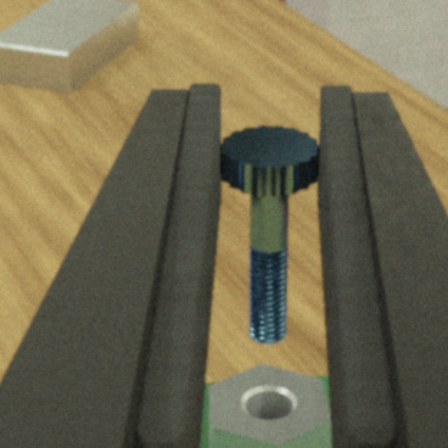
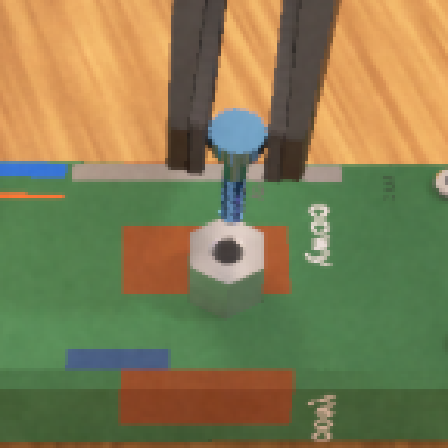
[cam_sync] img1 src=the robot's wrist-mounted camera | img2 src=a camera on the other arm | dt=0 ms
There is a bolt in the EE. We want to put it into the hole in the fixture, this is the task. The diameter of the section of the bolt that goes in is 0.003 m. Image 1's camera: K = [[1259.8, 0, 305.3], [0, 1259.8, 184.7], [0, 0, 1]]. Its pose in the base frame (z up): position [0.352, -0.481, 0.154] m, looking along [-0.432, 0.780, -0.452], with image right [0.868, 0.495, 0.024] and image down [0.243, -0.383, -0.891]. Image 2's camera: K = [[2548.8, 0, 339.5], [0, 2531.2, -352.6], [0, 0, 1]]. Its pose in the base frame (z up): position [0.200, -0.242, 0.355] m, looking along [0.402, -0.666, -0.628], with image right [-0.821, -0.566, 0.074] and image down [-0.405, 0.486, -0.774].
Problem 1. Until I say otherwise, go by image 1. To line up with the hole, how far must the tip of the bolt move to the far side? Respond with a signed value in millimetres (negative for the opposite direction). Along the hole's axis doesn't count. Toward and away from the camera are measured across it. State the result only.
0
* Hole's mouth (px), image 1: (269, 402)
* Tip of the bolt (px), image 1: (267, 334)
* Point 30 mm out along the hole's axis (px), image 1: (273, 50)
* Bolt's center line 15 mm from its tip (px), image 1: (269, 160)
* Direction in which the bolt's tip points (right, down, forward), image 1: [-0.02, 0.89, 0.45]
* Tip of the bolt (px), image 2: (231, 215)
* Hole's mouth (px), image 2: (227, 249)
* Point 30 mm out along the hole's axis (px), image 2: (239, 93)
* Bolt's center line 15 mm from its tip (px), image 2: (237, 137)
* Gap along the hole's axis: 7 mm
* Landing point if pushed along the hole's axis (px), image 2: (229, 248)
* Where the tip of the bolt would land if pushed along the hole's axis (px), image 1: (266, 403)

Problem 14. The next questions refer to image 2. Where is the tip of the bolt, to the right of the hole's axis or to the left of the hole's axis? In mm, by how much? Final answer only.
0 mm
